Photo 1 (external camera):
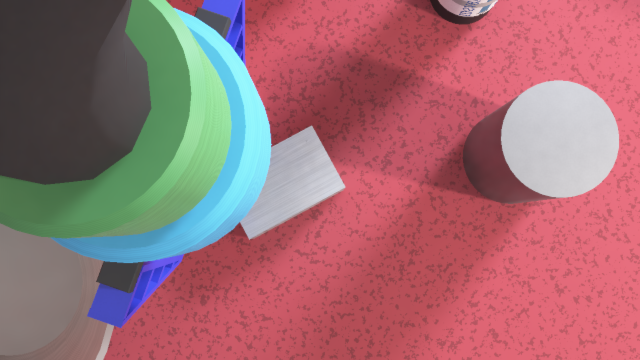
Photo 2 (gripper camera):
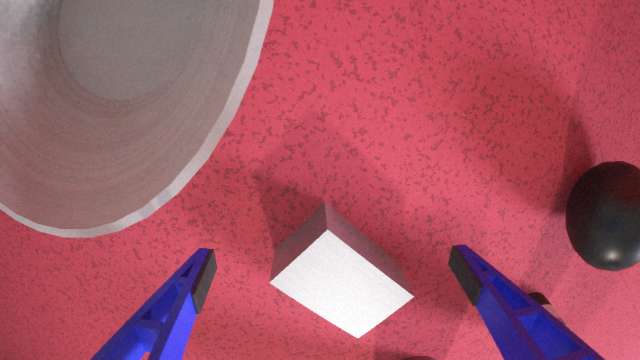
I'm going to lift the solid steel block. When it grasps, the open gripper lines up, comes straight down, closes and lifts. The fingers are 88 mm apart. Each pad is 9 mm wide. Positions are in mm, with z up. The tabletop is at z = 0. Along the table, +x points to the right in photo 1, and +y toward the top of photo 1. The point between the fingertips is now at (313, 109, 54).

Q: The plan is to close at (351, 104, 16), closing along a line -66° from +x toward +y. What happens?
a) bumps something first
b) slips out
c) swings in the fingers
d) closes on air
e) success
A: e
